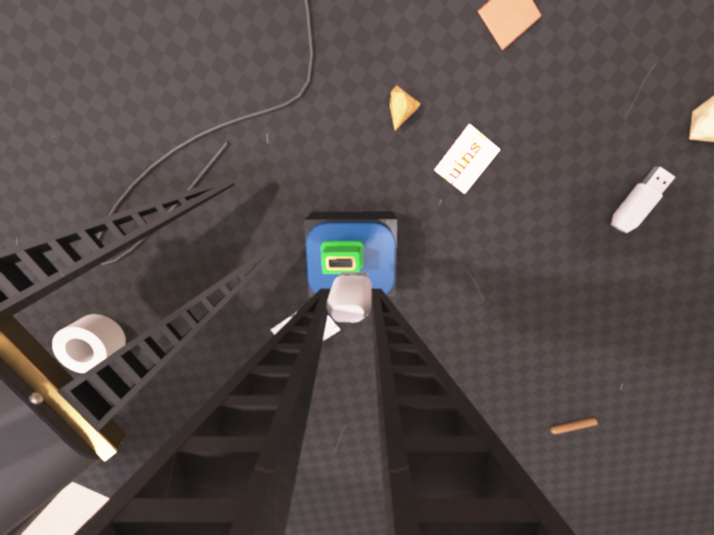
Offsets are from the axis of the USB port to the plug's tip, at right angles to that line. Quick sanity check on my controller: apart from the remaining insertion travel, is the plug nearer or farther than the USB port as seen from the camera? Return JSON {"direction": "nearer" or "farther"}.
{"direction": "nearer"}
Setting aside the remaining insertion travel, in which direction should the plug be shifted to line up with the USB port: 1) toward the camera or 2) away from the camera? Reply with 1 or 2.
2
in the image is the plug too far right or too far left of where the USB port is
too far right
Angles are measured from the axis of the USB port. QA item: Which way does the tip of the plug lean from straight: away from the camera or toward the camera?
The tip leans 2° away from the camera.
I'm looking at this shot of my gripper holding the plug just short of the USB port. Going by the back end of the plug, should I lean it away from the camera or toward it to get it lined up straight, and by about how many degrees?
Away from the camera, 2°
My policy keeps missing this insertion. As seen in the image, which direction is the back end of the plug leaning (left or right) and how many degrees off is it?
Left, 2 degrees
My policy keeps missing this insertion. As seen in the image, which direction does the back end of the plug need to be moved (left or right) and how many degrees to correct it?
Right, 2 degrees
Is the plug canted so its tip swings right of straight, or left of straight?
Right
